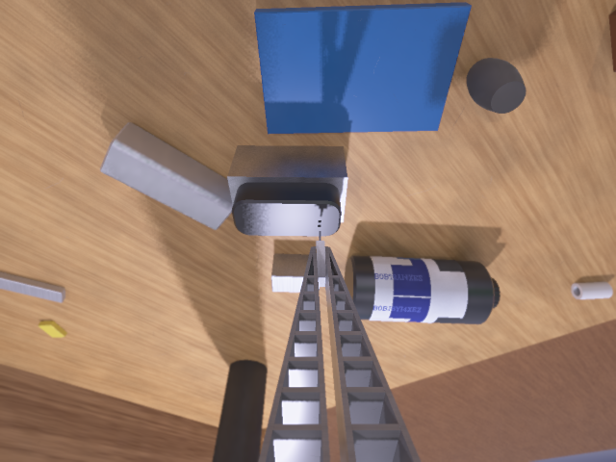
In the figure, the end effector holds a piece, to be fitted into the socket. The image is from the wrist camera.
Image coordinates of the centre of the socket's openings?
x=319, y=223

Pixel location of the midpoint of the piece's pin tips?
x=319, y=234

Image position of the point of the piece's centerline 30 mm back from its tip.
x=320, y=275

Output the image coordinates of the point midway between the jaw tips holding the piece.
x=320, y=259

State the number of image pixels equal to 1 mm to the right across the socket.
1.7

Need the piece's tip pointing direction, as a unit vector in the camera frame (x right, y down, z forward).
[0.02, -0.69, 0.72]

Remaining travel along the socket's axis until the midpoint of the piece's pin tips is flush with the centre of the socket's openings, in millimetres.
9.1 mm

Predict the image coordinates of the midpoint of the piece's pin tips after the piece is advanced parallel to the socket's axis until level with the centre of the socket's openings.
x=319, y=223

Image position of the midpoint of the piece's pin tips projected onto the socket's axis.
x=319, y=234

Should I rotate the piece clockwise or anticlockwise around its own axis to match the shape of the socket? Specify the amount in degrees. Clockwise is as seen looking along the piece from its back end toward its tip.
Hard to tell from this view: somewhere between 35.0° clockwise and 6.0° anticlockwise. A closer look or another angle would help.

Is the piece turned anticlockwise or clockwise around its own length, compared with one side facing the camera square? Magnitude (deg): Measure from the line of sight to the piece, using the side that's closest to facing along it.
Unclear from this view: probably between 24.0° clockwise and 17.0° anticlockwise. I'd look again from closer, or from another side.
